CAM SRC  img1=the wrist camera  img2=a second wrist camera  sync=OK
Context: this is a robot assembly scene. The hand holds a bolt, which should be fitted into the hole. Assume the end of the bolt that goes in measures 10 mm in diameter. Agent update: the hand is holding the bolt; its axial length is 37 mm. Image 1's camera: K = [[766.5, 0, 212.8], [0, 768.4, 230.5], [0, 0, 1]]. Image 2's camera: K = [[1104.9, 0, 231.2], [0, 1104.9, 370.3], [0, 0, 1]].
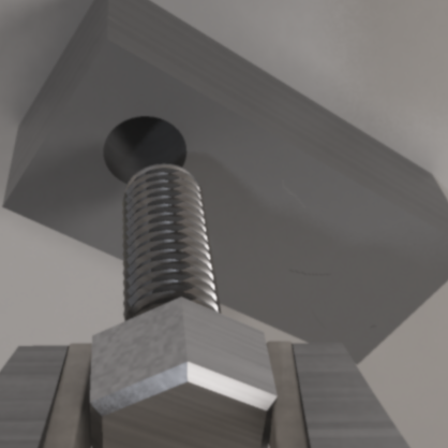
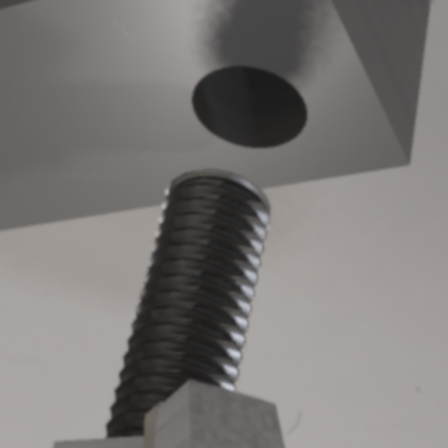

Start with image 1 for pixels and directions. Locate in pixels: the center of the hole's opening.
[145, 152]

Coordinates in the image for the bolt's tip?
[162, 195]

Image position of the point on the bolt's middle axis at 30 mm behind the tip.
[178, 382]

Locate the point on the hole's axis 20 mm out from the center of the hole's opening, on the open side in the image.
[150, 246]

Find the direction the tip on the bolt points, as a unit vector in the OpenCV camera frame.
[-0.10, -0.61, 0.79]

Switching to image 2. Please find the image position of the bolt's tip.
[219, 201]

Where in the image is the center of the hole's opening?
[249, 109]

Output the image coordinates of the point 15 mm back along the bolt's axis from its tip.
[187, 340]

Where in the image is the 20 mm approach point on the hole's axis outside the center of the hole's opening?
[210, 284]

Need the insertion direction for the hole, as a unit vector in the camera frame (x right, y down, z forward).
[0.18, -0.86, 0.47]

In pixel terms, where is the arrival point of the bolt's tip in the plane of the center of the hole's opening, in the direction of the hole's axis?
[238, 118]

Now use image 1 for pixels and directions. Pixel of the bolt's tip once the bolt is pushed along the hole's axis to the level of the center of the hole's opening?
[159, 153]

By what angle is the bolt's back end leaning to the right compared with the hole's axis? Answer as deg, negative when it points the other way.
0

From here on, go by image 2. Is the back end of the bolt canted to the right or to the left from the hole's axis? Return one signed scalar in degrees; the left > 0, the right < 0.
0

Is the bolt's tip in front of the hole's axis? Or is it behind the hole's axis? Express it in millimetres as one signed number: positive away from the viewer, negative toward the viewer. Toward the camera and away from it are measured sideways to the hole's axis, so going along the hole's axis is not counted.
1.7

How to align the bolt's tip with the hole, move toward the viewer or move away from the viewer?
toward
